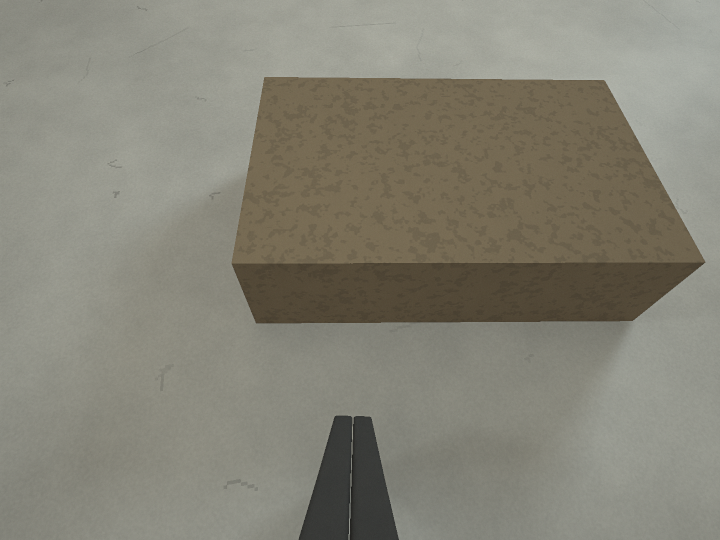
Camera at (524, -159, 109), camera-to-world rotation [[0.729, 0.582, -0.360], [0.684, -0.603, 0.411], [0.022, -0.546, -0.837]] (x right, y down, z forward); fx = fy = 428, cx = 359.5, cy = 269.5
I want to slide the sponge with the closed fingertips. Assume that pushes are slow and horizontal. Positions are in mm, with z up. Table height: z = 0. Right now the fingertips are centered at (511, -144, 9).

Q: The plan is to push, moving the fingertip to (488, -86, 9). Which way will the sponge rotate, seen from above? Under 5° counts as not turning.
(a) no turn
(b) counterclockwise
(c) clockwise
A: a

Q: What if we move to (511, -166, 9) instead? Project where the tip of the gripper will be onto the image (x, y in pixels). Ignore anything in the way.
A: (277, 524)

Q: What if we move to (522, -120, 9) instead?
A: (457, 396)

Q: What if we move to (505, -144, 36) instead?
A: (330, 386)
